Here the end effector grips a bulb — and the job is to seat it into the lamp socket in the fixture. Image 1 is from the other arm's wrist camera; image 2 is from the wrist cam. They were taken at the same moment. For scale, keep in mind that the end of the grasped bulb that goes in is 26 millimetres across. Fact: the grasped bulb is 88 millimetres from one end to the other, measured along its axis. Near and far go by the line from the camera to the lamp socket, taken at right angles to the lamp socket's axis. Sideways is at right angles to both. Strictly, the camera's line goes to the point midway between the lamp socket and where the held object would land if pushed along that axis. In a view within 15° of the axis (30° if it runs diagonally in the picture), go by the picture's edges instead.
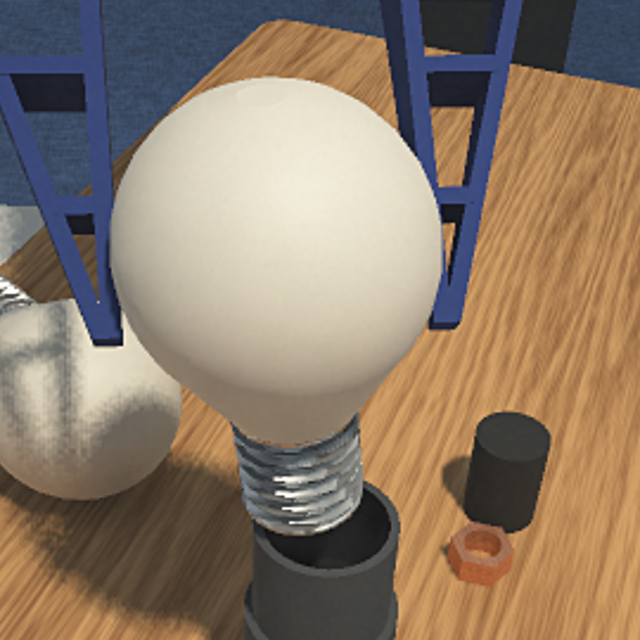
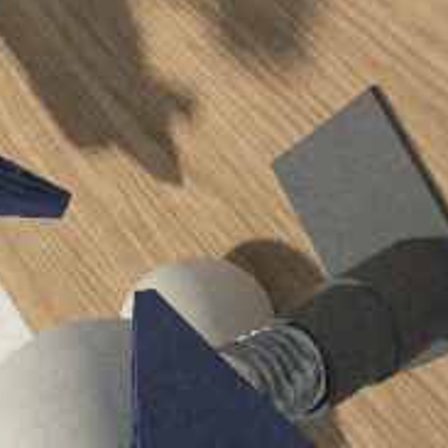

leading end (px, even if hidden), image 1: (303, 494)
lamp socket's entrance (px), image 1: (326, 521)
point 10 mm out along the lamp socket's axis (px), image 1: (329, 487)
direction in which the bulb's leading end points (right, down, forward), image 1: [0.03, 0.72, 0.69]
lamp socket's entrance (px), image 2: (289, 370)
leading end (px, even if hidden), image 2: (288, 369)
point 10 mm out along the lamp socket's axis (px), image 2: (264, 385)
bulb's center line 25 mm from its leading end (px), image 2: (220, 399)
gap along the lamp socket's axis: 5.2 mm
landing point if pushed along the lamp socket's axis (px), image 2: (301, 361)
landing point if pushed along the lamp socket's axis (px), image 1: (302, 511)

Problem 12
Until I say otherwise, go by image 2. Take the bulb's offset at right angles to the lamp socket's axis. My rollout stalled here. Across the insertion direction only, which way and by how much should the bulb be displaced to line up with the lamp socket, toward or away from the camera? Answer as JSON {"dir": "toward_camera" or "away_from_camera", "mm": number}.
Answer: {"dir": "away_from_camera", "mm": 5.9}

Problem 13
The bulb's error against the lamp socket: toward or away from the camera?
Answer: Toward

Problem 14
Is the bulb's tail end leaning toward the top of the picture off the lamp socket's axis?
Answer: yes

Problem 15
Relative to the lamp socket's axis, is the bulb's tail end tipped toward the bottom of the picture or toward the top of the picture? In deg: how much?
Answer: 3.7 deg up

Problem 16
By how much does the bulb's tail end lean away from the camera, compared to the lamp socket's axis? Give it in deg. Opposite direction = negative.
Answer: -4.8

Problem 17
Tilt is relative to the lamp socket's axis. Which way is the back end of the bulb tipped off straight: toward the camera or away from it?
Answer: The back end is tipped toward the camera.

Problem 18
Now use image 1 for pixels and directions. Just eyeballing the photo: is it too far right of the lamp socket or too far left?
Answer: It's too far left.

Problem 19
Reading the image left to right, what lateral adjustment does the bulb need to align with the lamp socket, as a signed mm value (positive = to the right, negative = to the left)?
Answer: +5.3 mm
